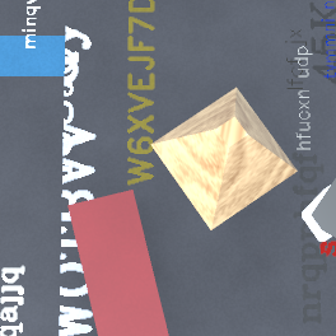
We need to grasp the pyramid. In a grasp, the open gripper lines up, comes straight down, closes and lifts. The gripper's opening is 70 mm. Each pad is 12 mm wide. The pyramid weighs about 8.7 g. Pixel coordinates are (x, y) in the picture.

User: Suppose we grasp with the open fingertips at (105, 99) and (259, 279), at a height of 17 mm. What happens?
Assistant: The fingers miss it, and close on air.
